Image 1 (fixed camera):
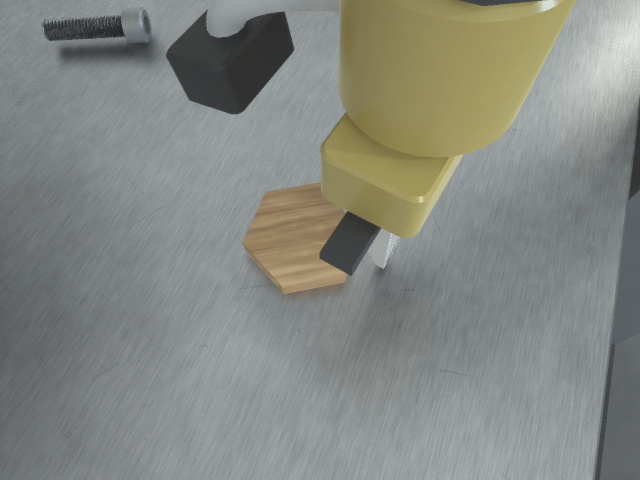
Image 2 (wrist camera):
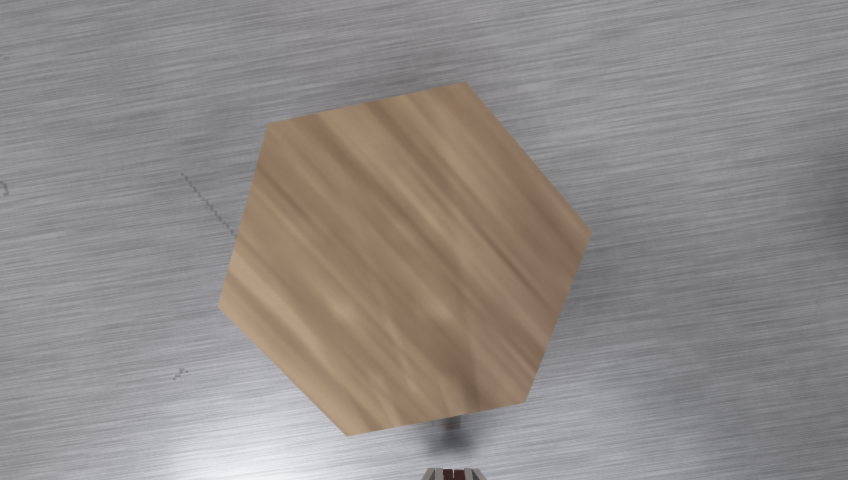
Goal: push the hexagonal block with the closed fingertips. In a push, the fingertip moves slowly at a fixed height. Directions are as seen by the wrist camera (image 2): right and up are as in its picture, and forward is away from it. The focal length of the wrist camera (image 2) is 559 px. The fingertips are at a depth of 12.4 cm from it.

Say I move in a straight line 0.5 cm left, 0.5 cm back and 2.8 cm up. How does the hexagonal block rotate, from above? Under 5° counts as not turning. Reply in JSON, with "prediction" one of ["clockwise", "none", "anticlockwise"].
{"prediction": "none"}
